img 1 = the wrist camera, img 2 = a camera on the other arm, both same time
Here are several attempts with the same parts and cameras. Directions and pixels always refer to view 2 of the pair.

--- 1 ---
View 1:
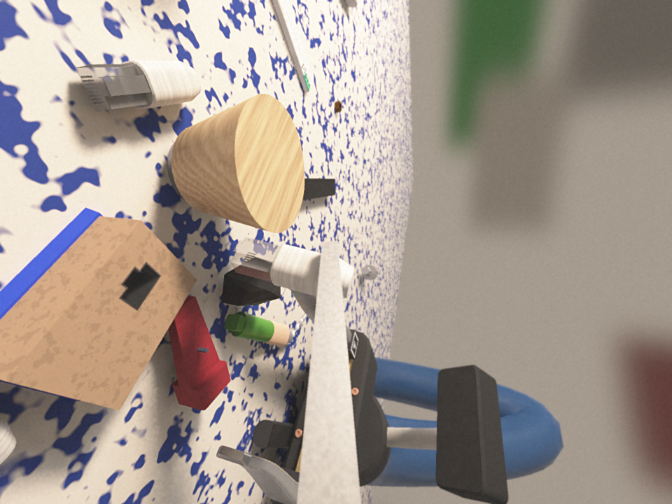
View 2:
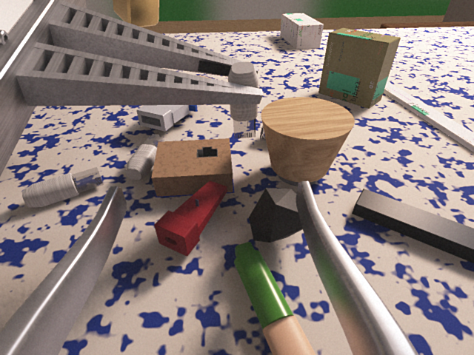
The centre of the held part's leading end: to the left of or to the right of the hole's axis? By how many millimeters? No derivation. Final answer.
22 mm right
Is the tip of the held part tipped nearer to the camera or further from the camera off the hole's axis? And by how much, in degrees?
9 degrees further
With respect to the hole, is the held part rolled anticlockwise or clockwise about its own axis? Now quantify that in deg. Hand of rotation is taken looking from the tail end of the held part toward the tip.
0 degrees
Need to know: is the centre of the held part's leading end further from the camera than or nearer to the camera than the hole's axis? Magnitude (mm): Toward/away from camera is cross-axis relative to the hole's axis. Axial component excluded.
9 mm nearer
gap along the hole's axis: 20 mm

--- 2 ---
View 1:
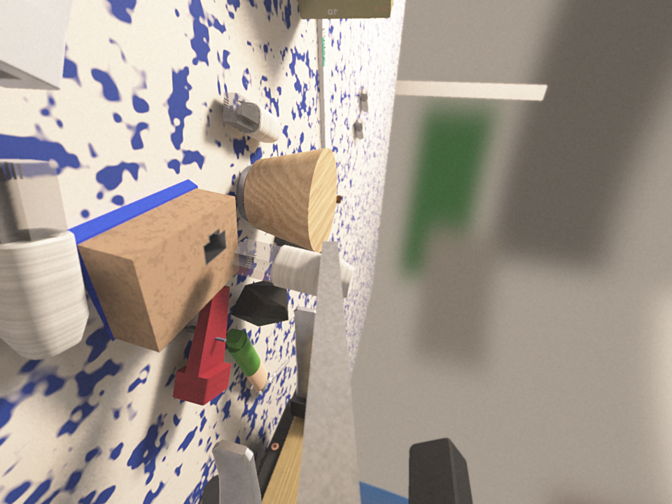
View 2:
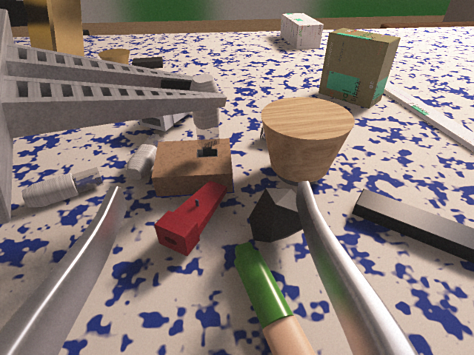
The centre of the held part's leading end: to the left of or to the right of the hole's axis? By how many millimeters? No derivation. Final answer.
1 mm right
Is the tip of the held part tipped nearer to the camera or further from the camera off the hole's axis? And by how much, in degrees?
0 degrees
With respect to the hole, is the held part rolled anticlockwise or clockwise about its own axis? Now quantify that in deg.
23 degrees anticlockwise
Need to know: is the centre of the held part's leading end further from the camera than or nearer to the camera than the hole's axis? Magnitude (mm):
2 mm nearer
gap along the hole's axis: 9 mm

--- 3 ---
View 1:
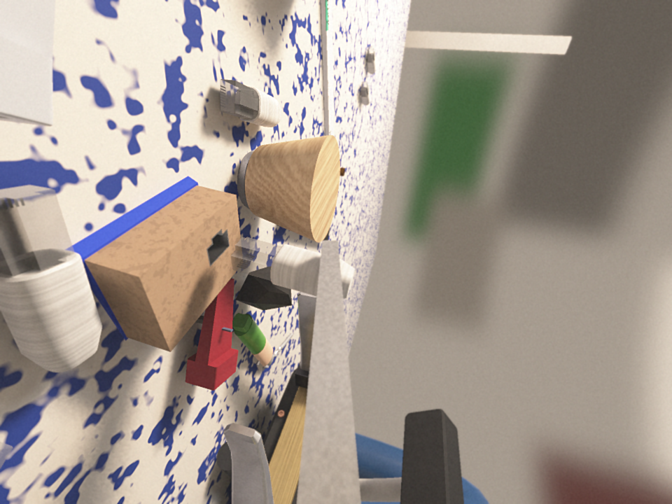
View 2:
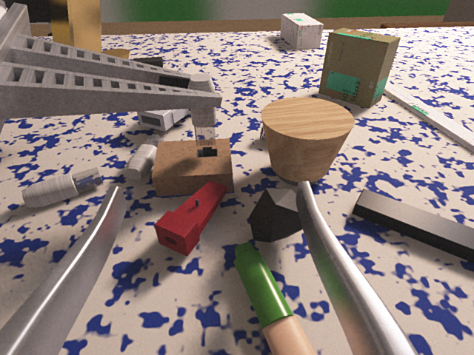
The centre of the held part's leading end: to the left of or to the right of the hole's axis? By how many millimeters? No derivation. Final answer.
0 mm
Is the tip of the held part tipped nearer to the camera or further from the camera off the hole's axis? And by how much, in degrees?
0 degrees
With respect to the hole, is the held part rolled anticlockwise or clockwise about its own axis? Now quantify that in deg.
0 degrees
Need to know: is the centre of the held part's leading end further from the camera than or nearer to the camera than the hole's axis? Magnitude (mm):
0 mm
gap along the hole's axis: 8 mm

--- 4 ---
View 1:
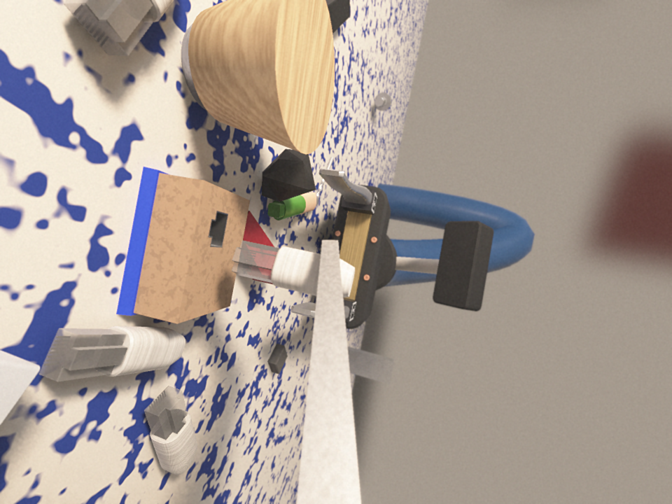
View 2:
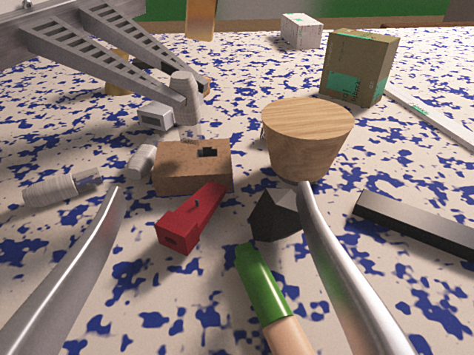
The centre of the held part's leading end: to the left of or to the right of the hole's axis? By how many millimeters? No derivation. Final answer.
9 mm left
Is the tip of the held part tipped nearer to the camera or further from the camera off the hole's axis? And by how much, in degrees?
0 degrees
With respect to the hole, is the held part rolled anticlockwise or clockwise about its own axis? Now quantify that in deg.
17 degrees clockwise
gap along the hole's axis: 10 mm

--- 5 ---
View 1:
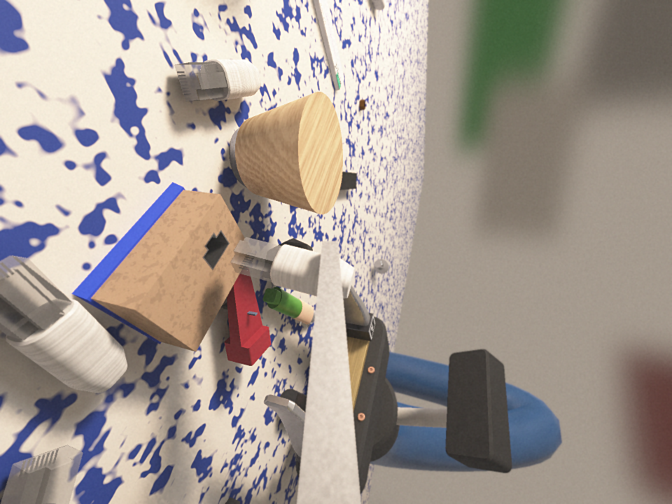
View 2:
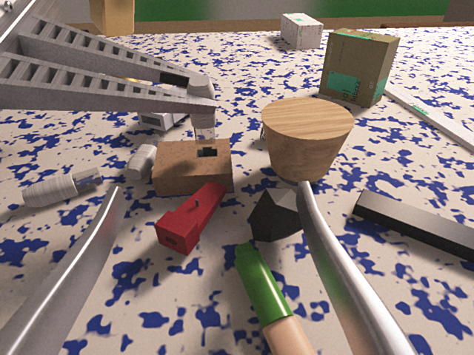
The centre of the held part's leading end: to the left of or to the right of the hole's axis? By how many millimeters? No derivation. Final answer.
0 mm
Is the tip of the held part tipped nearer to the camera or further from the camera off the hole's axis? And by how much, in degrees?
8 degrees further
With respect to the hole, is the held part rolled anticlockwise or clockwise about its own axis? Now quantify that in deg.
0 degrees
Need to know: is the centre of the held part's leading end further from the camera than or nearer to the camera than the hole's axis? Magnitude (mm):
0 mm
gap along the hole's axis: 10 mm
